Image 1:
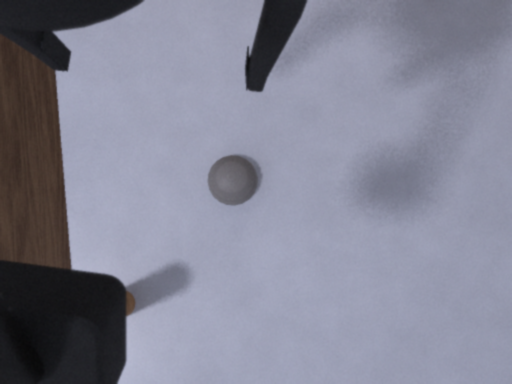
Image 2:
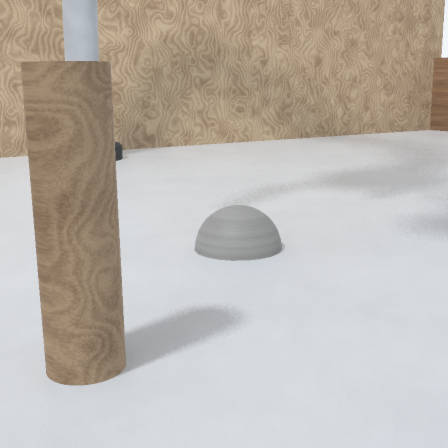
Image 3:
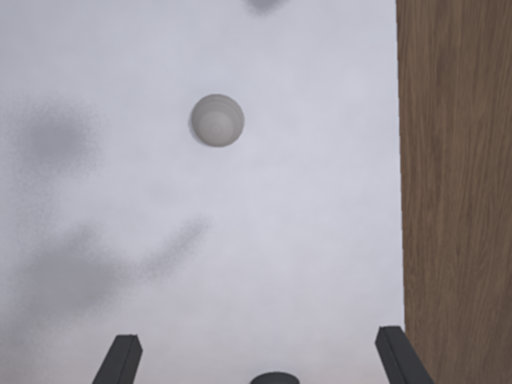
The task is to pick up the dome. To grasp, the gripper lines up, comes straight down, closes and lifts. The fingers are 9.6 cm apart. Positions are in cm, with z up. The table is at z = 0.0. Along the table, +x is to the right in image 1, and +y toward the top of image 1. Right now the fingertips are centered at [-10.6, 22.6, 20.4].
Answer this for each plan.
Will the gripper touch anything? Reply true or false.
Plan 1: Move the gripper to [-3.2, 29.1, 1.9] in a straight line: false
